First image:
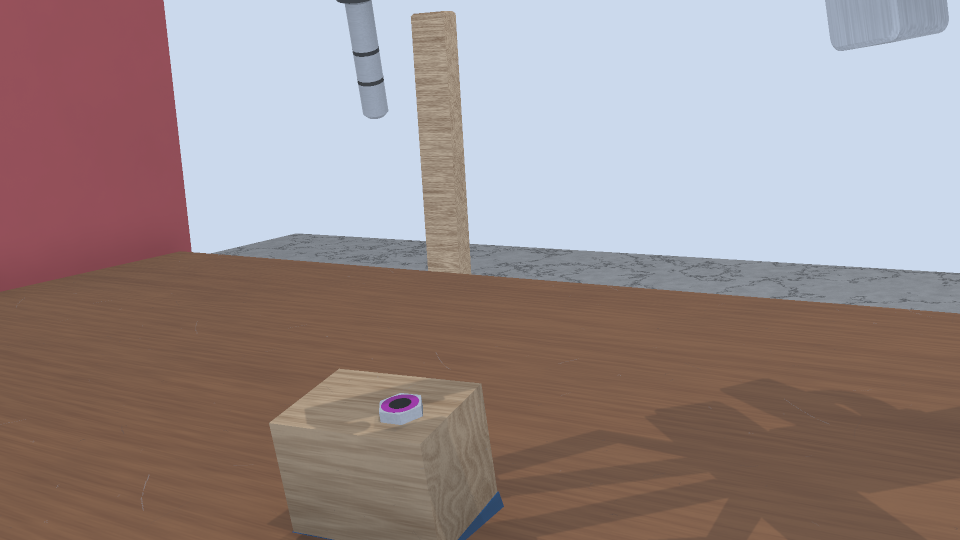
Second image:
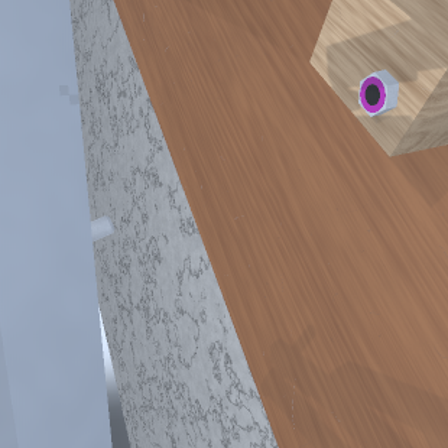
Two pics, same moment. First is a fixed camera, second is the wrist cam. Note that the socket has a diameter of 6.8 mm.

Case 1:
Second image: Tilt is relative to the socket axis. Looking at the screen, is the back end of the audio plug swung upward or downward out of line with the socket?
downward
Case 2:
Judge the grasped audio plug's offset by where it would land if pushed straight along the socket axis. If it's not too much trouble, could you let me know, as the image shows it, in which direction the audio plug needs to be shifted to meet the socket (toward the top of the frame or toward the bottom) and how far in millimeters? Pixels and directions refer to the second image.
Toward the top of the frame, 22.8 mm
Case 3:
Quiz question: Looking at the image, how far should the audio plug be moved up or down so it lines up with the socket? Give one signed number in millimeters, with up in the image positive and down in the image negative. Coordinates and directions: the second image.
+22.8 mm
